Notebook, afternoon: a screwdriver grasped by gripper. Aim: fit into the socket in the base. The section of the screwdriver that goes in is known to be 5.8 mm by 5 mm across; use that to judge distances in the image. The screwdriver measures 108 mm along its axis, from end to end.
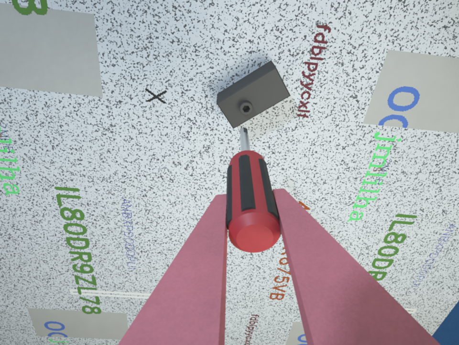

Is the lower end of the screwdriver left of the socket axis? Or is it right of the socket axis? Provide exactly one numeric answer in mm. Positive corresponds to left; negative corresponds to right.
4

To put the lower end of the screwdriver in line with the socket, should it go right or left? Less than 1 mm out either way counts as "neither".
Right

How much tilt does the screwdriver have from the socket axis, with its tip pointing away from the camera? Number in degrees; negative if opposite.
1.3

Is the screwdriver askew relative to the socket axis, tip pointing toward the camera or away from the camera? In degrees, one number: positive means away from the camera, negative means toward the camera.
1.3

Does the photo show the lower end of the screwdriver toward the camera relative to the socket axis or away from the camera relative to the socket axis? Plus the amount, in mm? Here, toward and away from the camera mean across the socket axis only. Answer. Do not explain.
0 mm

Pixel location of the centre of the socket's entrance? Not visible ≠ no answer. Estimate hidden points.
[246, 108]

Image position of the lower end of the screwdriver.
[243, 130]

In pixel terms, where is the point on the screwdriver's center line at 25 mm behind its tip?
[245, 146]

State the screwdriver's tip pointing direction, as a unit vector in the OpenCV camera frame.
[-0.01, -0.49, 0.87]

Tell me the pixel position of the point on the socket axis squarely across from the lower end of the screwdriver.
[249, 129]

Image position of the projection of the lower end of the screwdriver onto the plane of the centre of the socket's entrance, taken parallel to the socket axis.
[241, 109]

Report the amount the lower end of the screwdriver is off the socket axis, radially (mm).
4
